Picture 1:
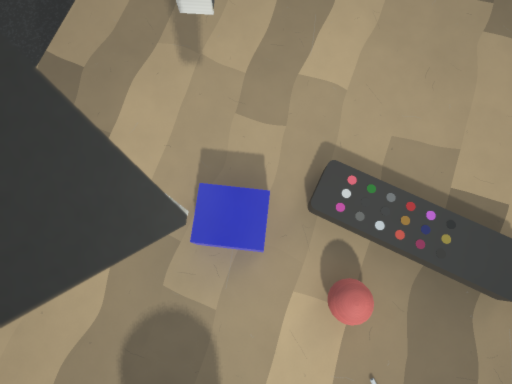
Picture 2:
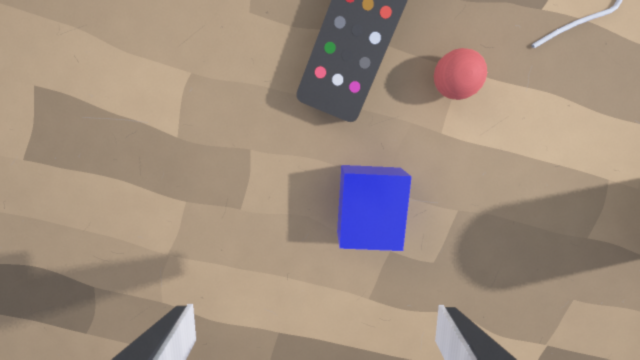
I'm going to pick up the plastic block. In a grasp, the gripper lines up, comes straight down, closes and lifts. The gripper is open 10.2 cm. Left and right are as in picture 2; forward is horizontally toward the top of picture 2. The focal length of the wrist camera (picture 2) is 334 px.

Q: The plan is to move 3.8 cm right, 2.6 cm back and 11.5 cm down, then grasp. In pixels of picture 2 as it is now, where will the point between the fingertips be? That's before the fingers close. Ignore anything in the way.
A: (366, 255)

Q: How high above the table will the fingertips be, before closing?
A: 0.3 cm

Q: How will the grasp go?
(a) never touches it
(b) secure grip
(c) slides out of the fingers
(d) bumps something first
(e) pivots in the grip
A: a

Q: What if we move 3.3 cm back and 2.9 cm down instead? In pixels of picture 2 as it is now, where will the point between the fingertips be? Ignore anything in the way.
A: (316, 341)

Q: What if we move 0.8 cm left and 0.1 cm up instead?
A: (296, 324)

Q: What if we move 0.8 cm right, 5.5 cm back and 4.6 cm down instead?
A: (329, 354)

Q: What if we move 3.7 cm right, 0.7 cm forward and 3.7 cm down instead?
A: (387, 265)

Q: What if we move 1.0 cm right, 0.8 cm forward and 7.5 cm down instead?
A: (332, 234)

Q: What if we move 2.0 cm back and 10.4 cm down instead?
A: (316, 255)
